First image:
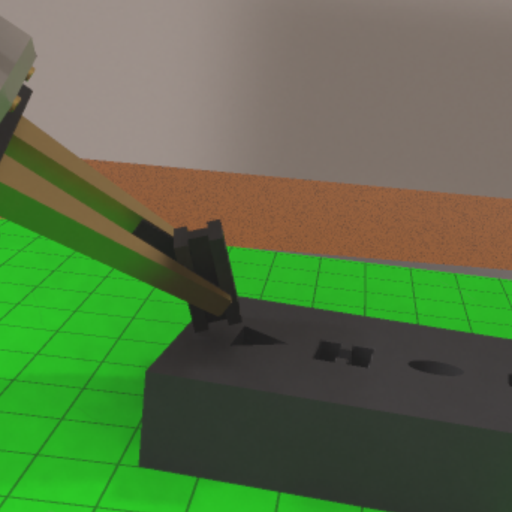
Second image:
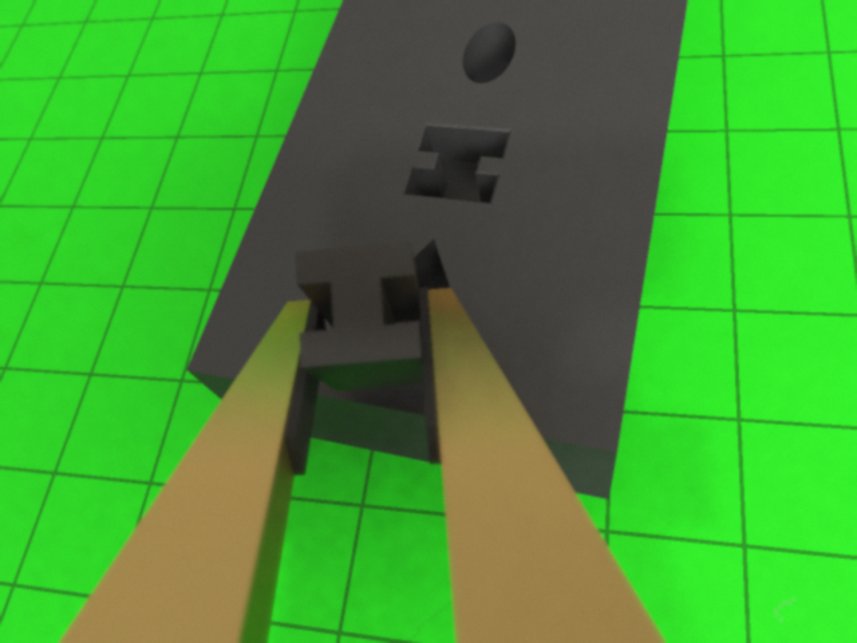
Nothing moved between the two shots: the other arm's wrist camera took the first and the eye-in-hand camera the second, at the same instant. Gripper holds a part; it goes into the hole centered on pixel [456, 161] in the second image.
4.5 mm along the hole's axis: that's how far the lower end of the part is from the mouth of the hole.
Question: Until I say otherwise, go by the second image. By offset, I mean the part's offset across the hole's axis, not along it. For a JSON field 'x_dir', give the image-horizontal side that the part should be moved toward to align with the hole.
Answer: right
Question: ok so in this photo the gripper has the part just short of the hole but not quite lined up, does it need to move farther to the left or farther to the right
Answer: farther to the right
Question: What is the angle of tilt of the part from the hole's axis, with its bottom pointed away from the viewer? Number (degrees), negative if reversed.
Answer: 18
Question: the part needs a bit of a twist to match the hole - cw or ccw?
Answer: cw
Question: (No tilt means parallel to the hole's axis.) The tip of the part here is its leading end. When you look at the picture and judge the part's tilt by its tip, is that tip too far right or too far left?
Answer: The tip is too far left.
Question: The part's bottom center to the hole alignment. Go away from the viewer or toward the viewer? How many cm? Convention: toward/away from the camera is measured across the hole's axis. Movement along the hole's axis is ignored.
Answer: away, 3.63 cm
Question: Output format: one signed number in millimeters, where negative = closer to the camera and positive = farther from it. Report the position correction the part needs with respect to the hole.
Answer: 36.3
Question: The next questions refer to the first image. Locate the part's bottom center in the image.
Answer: (217, 316)
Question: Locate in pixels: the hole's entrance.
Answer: (344, 352)
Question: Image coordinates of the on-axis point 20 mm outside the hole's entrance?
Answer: (351, 295)
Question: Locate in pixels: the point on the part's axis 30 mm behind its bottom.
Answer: (198, 235)
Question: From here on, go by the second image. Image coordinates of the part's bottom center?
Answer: (378, 342)
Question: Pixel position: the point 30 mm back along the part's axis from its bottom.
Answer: (357, 305)
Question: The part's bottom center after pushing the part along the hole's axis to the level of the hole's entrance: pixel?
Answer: (384, 353)
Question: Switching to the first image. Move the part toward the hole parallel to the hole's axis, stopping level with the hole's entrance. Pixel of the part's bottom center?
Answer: (216, 329)
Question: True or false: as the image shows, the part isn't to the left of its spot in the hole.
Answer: False
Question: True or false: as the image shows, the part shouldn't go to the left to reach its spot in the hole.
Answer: True
